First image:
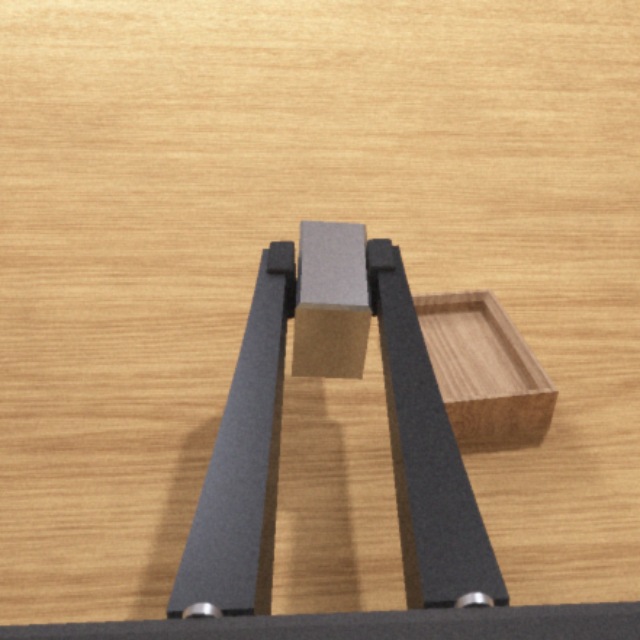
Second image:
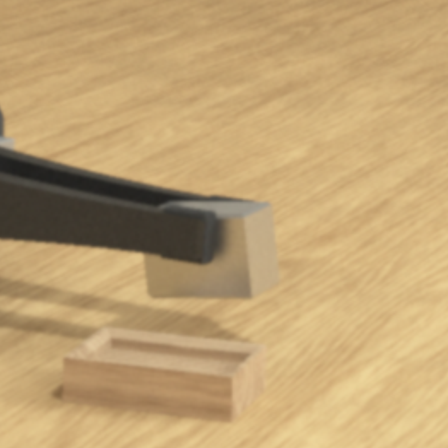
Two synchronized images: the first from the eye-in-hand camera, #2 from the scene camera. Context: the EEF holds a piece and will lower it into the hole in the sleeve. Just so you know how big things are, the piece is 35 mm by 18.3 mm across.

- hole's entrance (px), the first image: (469,339)
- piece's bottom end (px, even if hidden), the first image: (326,332)
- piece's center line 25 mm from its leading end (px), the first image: (333,262)
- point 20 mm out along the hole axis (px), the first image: (479,282)
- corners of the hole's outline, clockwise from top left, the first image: (407,300), (484,295), (541,383), (451,392)
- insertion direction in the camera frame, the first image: [-0.07, 0.88, 0.47]
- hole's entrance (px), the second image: (166,351)
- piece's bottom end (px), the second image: (214,292)
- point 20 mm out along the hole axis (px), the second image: (167,282)
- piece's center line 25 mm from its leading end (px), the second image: (205,210)
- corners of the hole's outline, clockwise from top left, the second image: (79,355), (110,331), (251,347), (224,372)
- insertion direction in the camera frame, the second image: [-0.02, 0.97, 0.24]
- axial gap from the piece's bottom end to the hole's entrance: 6.4 mm
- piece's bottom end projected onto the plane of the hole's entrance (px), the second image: (213,312)
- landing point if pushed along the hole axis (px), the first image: (325,350)
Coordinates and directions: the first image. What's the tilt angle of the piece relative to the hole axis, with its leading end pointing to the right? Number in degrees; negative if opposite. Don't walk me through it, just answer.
-2.5
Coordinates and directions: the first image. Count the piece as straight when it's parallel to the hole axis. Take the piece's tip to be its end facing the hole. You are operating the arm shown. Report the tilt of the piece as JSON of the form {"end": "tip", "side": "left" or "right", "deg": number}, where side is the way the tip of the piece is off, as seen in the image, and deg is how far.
{"end": "tip", "side": "left", "deg": 2.5}
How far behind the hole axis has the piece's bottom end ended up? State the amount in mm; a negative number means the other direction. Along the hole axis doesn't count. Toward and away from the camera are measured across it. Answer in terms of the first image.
-14.0
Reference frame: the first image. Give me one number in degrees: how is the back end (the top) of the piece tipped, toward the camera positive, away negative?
+7.3°
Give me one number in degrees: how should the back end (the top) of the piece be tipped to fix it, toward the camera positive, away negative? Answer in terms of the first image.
-7.3°
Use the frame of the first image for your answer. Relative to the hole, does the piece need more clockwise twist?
No.
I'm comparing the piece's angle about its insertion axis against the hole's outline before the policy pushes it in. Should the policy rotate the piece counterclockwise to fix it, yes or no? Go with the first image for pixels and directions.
Yes.
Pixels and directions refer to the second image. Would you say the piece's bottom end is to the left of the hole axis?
no
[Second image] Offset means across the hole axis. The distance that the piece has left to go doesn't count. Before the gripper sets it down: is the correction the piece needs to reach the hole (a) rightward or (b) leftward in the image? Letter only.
b
